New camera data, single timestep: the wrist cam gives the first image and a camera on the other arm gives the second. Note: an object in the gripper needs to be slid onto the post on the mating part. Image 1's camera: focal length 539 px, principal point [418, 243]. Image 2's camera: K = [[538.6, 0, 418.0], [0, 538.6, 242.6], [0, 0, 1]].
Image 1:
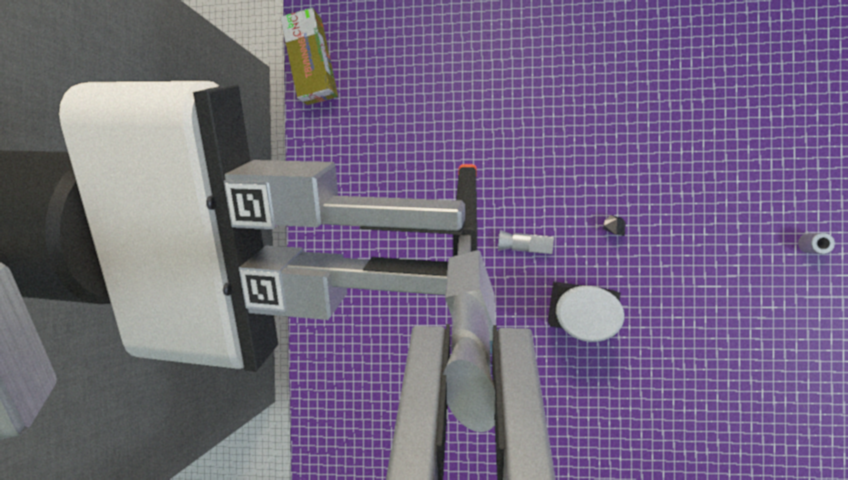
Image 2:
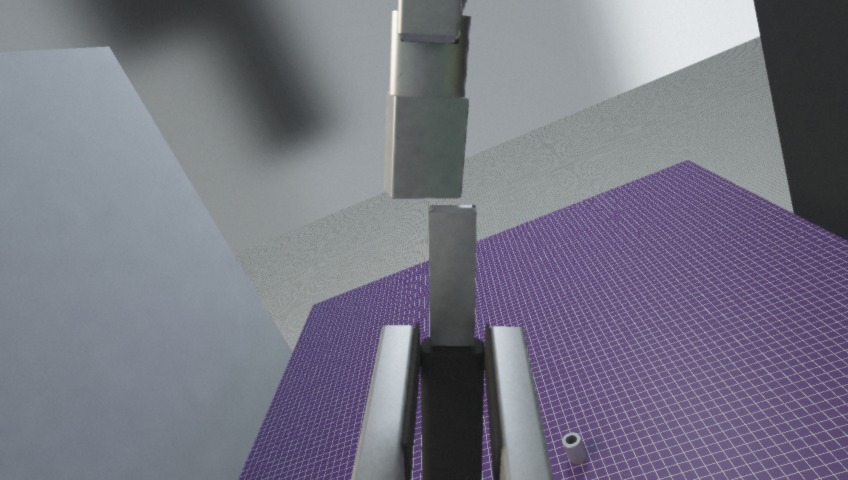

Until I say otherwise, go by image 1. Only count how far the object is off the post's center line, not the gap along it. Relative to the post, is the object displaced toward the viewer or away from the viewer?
Toward the viewer
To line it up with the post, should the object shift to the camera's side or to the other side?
the other side
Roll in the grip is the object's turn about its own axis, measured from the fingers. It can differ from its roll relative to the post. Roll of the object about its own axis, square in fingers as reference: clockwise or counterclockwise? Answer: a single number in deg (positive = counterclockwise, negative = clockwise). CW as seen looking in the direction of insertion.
+17.1
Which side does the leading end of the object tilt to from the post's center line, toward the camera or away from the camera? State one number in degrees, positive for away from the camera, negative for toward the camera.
-4.1
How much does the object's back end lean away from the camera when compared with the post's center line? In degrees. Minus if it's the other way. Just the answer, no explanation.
+4.1
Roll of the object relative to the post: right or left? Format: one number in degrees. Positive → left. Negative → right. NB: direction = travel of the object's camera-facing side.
+17.1
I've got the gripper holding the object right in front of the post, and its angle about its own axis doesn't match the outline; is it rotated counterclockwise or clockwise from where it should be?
It's rotated 17.1° counterclockwise from where it should be.
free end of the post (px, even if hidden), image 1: [463, 293]
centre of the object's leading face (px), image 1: [471, 276]
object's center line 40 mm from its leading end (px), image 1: [471, 370]
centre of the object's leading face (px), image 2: [421, 193]
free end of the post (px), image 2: [452, 206]
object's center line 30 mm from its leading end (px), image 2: [430, 46]
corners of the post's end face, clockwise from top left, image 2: [429, 204], [475, 203], [476, 208], [428, 208]
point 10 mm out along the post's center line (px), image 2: [452, 159]
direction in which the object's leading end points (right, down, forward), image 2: [-0.05, 0.94, 0.34]
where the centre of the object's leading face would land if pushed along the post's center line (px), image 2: [422, 203]
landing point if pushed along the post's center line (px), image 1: [471, 273]
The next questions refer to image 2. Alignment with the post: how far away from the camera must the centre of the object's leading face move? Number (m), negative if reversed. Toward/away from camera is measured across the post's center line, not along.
-0.0027
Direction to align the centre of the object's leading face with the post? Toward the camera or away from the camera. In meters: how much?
toward, 0.0027 m
